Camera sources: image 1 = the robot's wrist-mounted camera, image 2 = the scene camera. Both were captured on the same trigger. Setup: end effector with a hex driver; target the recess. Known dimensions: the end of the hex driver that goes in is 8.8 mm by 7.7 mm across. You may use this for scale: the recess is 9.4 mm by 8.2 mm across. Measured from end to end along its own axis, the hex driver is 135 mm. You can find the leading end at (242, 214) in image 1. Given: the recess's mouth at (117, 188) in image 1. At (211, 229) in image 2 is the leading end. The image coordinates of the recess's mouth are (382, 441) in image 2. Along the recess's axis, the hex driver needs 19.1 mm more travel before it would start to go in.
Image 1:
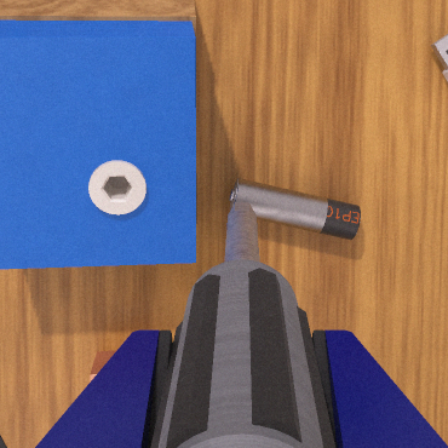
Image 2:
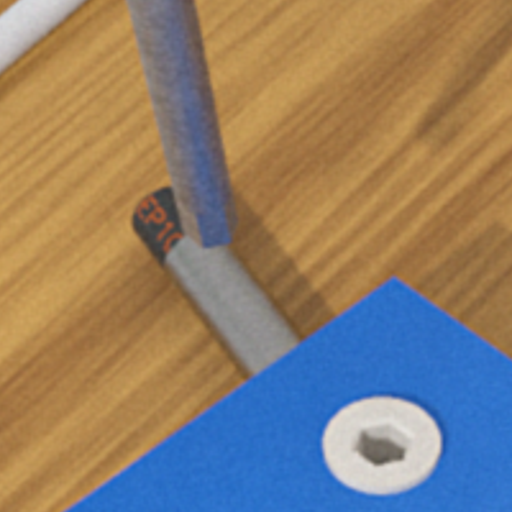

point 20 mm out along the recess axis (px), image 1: (113, 213)
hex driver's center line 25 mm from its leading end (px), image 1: (242, 239)
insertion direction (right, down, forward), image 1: [-0.10, -0.34, 0.94]
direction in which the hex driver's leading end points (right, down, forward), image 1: [0.00, -0.20, 0.98]
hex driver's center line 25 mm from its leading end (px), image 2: (189, 129)
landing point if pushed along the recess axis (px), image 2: (222, 310)
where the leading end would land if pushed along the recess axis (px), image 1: (236, 190)
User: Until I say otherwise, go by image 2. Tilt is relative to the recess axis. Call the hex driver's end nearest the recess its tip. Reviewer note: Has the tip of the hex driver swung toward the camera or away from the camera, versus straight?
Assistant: The tip has swung 10° away from the camera.
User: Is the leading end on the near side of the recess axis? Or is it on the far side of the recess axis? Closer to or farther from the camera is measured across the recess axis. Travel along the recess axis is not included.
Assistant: far side
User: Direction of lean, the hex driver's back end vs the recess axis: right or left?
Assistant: left
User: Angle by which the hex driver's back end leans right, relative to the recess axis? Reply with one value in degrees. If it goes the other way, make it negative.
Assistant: -2
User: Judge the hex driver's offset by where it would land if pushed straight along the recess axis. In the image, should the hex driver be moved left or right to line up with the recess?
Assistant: Right
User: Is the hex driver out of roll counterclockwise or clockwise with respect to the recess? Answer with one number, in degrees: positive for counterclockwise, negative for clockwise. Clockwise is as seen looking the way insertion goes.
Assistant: 1
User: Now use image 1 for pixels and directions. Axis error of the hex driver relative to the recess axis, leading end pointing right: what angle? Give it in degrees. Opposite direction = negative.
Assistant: 6
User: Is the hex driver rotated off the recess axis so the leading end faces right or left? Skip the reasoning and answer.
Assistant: right
